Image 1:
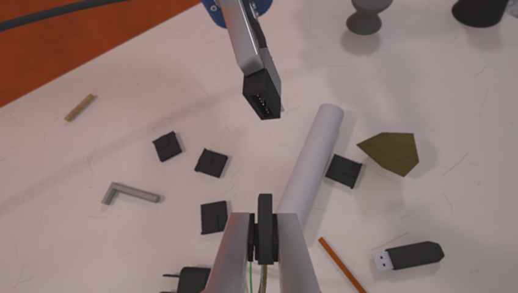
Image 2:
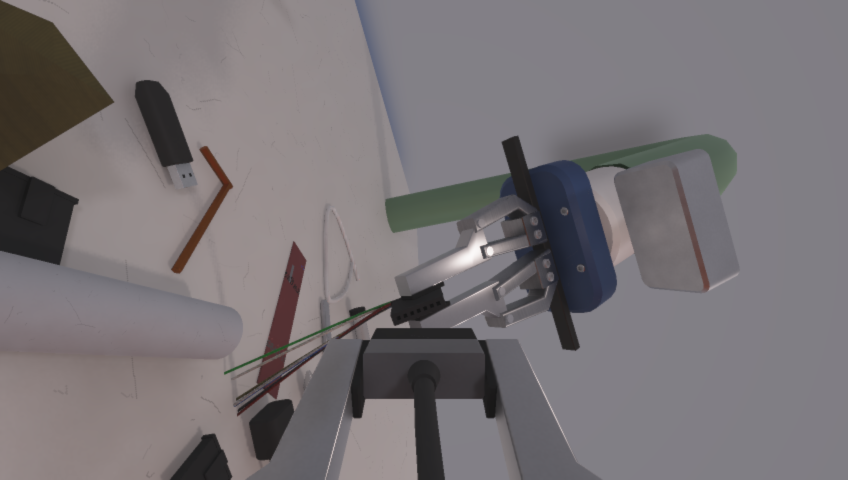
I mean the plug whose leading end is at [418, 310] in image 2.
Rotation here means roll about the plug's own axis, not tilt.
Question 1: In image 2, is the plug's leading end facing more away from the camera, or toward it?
Toward

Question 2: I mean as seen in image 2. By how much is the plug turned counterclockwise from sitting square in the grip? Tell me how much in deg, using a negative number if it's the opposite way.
2.8

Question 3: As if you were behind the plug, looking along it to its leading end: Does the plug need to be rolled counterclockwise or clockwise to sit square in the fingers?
Counterclockwise

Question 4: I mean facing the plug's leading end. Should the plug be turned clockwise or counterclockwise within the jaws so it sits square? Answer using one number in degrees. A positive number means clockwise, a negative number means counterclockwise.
2.8

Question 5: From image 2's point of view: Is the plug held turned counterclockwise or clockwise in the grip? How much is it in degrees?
2.8° counterclockwise
